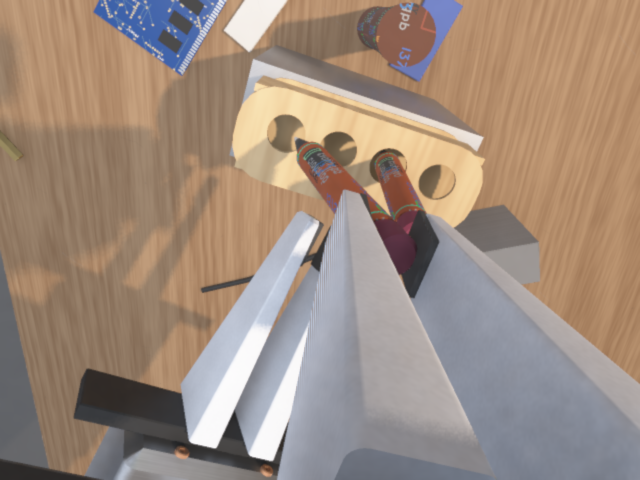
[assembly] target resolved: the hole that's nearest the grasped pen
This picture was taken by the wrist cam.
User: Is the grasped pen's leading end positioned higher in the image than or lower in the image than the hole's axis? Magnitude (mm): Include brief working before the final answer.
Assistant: Leading end at (295, 138), hole at (286, 133)
Gap along the axis ≈ 4.9 mm
Pushed straight in, it lands at (296, 135)
Its miss has a component of 1.4 px toward the bottom of the picture
Scale that way ≈ 2.42 px/mm
Offset = 1.4 / 2.42 = 0.6 mm
Final answer: 0.6 mm lower
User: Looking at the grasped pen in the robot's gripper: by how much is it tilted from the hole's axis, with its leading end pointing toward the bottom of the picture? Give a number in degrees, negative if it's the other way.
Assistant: -2
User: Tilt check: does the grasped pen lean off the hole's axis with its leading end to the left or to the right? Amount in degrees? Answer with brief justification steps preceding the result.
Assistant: Leading end at (295, 138)
50 mm back along its center line: (330, 179)
If it were straight, that would be at (286, 175)
The difference has a component of 44.2 px to the right
At about 3.2 px/mm, that's 44.2 / 3.2 = 13.8 mm
Its tail end leans asin(13.8 / 50) = 16° that way, so its leading end points to the left
Final answer: 16° left
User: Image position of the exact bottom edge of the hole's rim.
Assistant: (286, 152)
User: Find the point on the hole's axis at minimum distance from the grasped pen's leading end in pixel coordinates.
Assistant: (285, 136)
